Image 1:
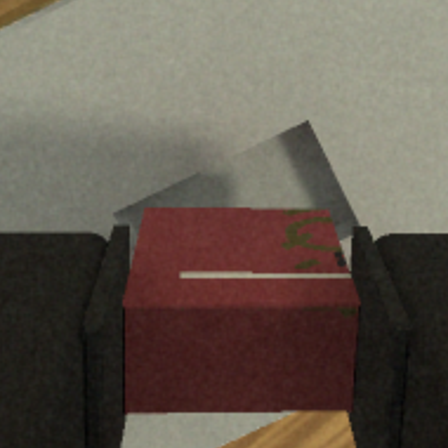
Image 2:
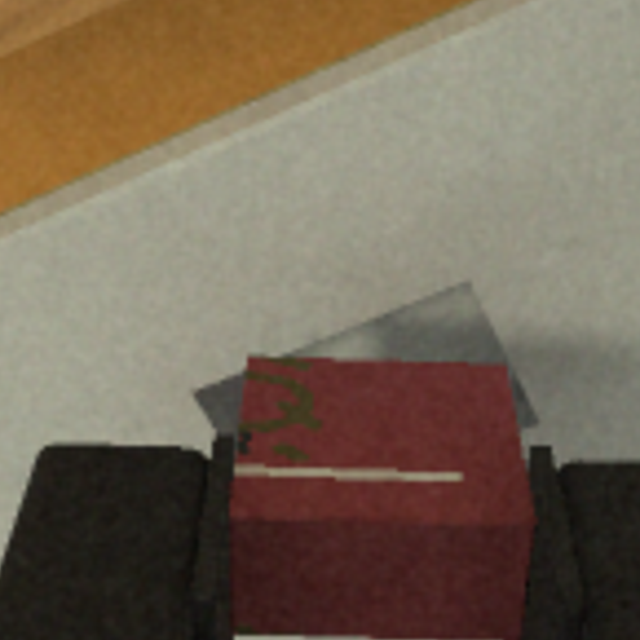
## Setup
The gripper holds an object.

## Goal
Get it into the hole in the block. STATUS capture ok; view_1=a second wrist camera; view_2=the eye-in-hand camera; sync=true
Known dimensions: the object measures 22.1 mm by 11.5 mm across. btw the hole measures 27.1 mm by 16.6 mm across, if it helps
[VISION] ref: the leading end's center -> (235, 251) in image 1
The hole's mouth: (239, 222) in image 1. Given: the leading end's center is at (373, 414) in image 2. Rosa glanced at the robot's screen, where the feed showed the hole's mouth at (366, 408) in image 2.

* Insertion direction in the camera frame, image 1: [-0.05, -0.21, 0.98]

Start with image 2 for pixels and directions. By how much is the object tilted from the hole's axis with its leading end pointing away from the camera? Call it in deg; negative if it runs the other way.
0
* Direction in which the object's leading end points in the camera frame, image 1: [-0.05, -0.21, 0.98]
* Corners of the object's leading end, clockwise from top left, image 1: (144, 206), (327, 207), (323, 293), (145, 293)

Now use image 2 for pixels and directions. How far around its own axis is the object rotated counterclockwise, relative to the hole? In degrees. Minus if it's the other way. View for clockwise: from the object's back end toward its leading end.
-28

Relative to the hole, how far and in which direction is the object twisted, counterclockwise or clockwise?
It's twisted 28° clockwise.
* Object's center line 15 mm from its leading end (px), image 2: (377, 526)
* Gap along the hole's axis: 3.8 mm
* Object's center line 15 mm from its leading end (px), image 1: (239, 321)
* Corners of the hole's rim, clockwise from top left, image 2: (191, 392), (468, 279), (540, 423), (274, 524)
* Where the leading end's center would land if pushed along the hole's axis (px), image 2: (372, 389)
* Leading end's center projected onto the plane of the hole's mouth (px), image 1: (235, 236)
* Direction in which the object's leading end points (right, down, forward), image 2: [0.01, -0.46, 0.89]
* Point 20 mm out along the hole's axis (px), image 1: (244, 310)

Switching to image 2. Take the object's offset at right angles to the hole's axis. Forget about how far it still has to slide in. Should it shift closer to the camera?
No
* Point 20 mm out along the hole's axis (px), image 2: (370, 556)
